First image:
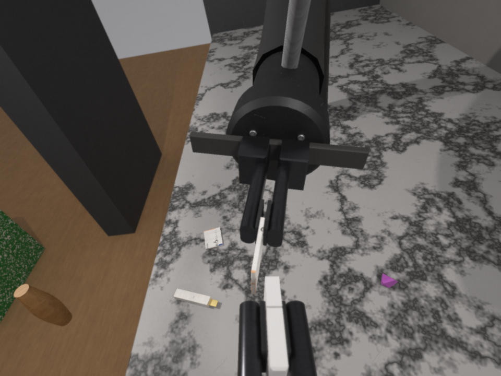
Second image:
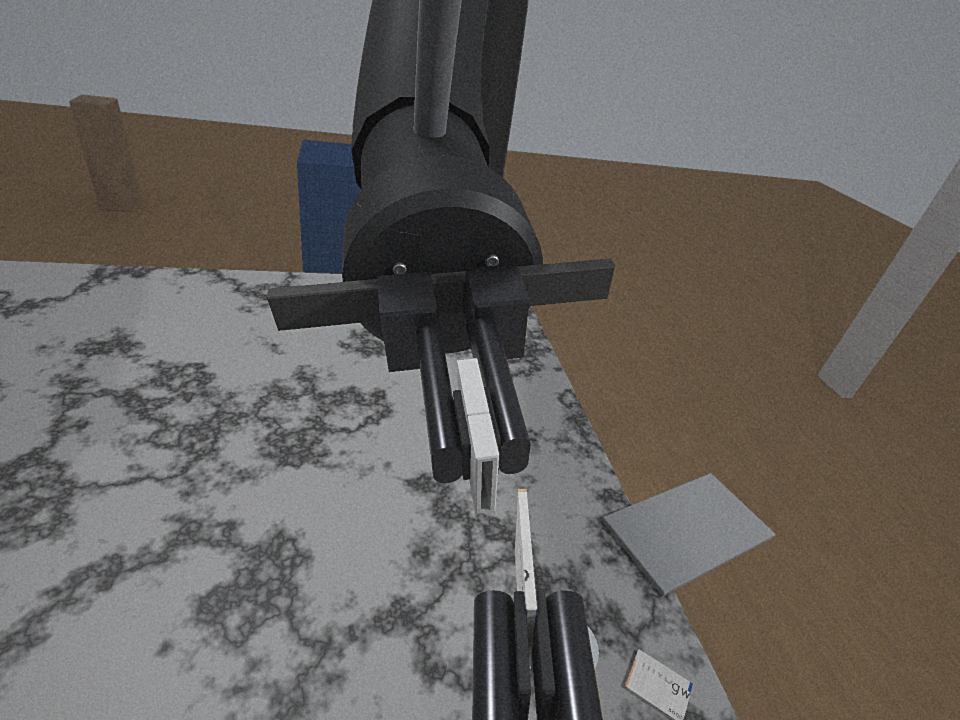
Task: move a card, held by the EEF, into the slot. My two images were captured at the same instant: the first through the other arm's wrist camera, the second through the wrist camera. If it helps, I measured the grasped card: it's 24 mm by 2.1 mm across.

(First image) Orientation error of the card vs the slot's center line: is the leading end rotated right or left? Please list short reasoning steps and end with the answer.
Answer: Leading end at (253, 284)
30 mm back along its center line: (261, 233)
If it were straight, that would be at (252, 239)
The difference has a component of 9.5 px right
At about 1.76 px/mm, that's 9.5 / 1.76 = 5.4 mm
Its rear end leans asin(5.4 / 30) = 10° that way, so its leading end points left
=> left

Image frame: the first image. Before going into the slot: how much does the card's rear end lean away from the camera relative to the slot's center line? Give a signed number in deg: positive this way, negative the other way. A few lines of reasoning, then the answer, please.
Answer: Leading end at (253, 284)
30 mm back along its center line: (261, 233)
If it were straight, that would be at (252, 239)
The difference has a component of 6.8 px towards the camera
At about 1.25 px/mm, that's 6.8 / 1.25 = 5.4 mm
Its rear end leans asin(5.4 / 30) = 10° that way, so its leading end points away from the camera
=> -10

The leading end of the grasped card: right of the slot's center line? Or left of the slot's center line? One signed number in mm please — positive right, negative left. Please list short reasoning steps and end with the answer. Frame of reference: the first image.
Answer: Leading end at (253, 284), slot at (270, 295)
Gap along the axis ≈ 8.6 mm
Pushed straight in, it lands at (253, 300)
Its miss has a component of 17.1 px left
Scale that way ≈ 2.18 px/mm
Offset = 17.1 / 2.18 = 7.8 mm
=> -7.8

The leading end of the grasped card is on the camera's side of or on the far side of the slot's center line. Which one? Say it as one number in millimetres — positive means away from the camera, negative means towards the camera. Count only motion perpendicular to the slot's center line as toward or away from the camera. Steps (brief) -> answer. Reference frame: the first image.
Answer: The first image: leading end at (253, 284), slot at (270, 295)
The second image: leading end at (520, 519), slot at (486, 487)
Let g be the gap along the axis, d the offset away from the first image's camera, and s the offset to the right in the first image
s ≈ -7.8 mm
In the first image it looks 5.3 mm out along the axis: 0.84 g - 0.55 d - 0.02 s = 5.3
In the second image it looks 9.9 mm out along the axis: 0.86 g + 0.5 d - 0.09 s = 9.9
Solving: g = 8.5 mm, d = 3.7 mm
=> 3.7
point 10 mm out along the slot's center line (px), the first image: (269, 276)
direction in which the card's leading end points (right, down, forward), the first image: [-0.17, 0.72, -0.68]
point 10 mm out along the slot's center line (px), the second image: (493, 521)
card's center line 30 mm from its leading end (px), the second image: (528, 631)
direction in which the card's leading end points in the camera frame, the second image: [0.00, -0.56, 0.83]
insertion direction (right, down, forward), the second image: [-0.16, -0.70, 0.69]
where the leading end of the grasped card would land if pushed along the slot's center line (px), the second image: (513, 491)

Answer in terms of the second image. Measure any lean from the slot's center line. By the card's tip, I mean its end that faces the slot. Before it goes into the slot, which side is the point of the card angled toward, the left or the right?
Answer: It's angled toward the right.

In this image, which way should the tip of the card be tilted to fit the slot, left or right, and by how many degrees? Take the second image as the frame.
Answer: Left, 8 degrees
